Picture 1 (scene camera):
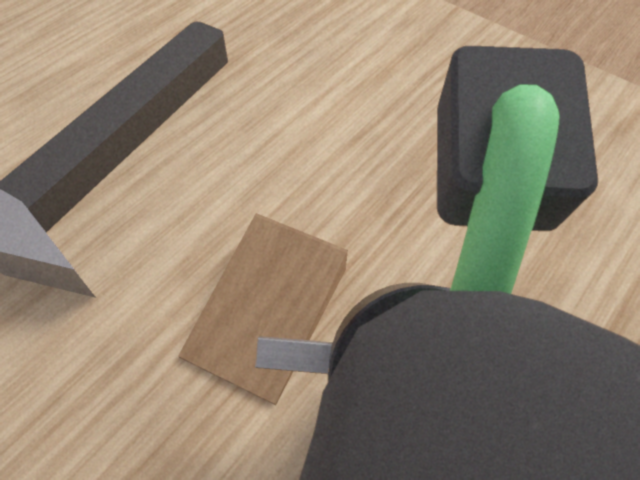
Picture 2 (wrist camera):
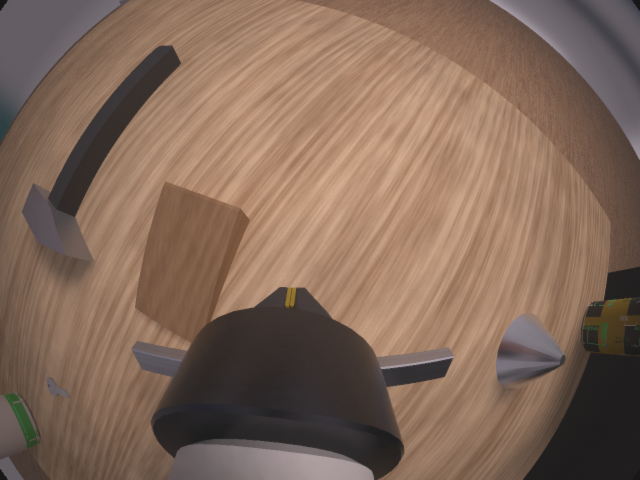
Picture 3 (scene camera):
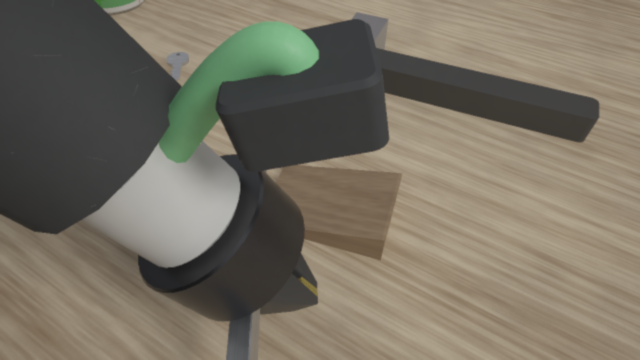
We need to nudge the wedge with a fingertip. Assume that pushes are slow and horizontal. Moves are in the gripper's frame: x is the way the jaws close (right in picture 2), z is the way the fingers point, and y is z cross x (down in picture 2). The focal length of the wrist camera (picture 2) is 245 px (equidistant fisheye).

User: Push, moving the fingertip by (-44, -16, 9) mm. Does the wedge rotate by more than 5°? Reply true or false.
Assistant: false

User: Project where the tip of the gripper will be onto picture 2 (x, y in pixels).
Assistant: (213, 263)

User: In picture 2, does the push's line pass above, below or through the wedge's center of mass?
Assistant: Through it
